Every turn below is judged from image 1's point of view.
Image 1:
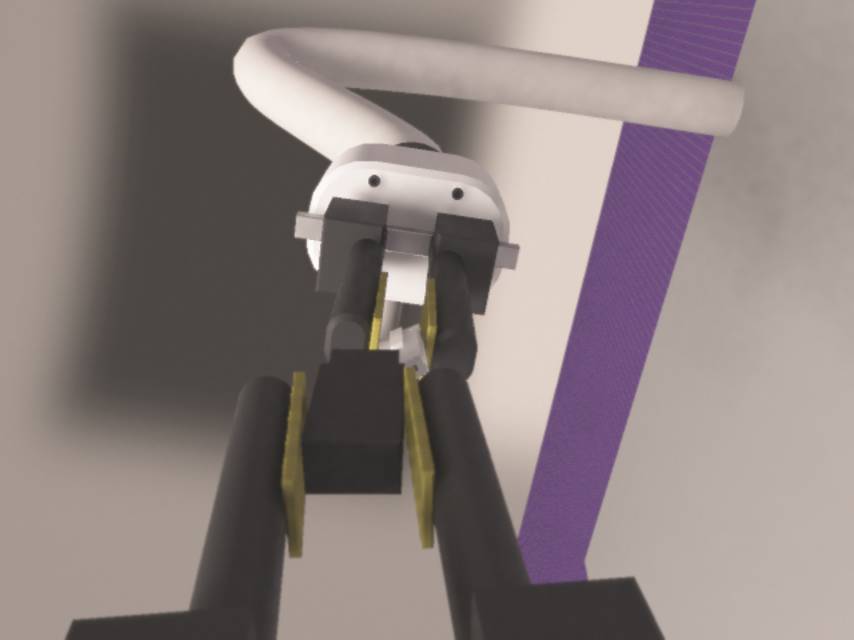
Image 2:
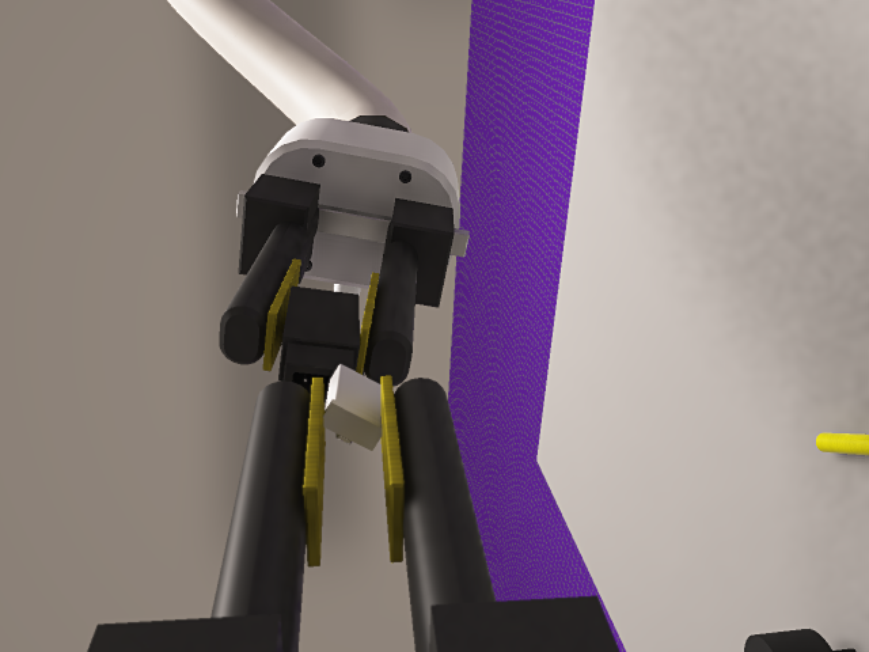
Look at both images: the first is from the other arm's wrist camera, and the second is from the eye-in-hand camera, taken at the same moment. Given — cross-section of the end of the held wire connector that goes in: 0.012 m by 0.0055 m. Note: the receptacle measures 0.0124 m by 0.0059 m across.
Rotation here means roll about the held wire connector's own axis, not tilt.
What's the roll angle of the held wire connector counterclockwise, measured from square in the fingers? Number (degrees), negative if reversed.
30
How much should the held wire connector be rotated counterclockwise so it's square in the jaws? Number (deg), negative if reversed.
-30
